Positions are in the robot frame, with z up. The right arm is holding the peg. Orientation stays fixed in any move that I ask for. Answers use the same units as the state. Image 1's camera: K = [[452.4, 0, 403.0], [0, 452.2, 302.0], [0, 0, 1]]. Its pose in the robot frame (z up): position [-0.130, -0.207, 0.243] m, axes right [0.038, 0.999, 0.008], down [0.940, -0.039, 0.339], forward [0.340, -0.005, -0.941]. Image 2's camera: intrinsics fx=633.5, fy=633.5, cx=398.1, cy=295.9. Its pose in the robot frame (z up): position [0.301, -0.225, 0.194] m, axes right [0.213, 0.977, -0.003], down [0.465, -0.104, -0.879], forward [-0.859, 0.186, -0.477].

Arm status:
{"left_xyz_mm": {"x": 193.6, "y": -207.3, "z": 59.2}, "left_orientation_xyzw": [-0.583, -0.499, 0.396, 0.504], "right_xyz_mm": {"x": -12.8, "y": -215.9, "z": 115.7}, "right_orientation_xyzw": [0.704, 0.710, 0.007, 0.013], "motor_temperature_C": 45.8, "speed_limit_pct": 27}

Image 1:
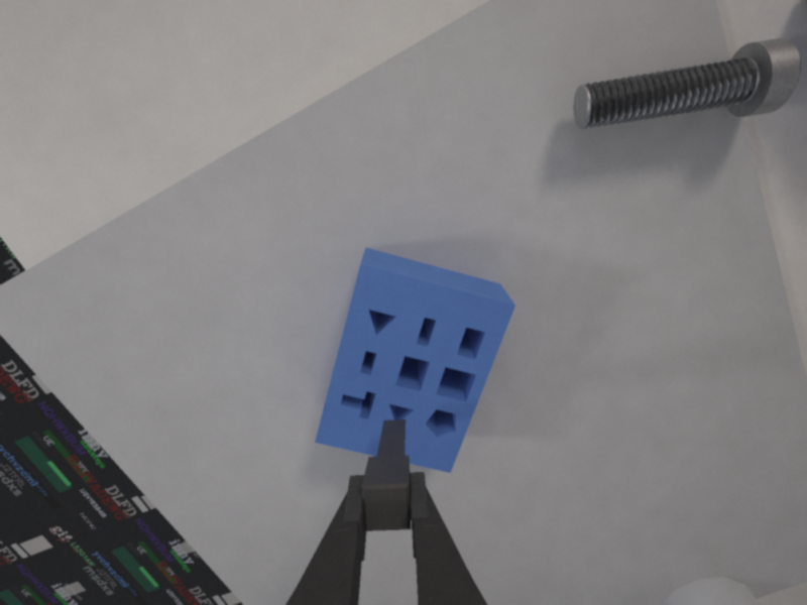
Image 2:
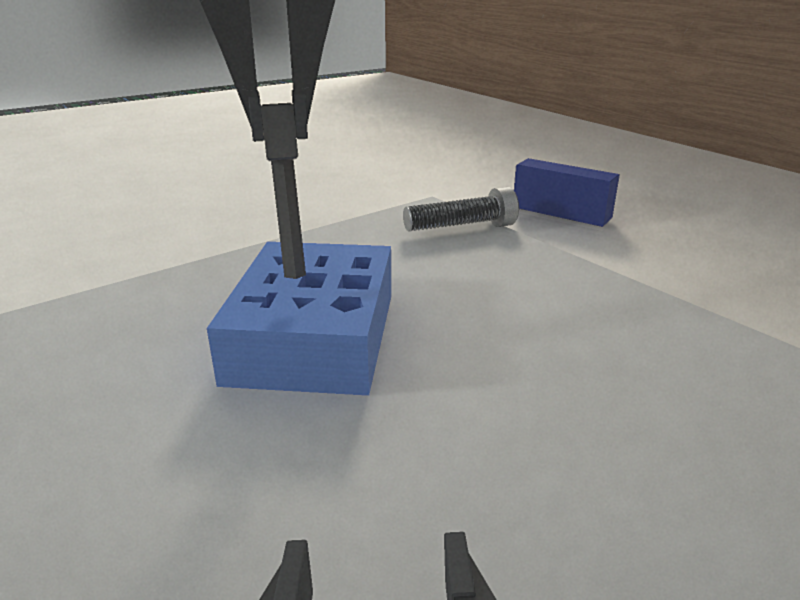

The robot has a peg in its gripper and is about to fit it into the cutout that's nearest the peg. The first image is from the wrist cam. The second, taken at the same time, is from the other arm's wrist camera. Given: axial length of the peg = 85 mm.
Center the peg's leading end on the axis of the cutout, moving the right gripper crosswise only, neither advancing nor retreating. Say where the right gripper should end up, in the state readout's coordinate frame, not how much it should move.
{"x": -11.3, "y": -213.5, "z": 115.7}
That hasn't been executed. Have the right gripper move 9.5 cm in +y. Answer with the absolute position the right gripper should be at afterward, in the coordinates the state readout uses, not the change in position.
{"x": -12.8, "y": -120.9, "z": 115.7}
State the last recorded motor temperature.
45.8 C
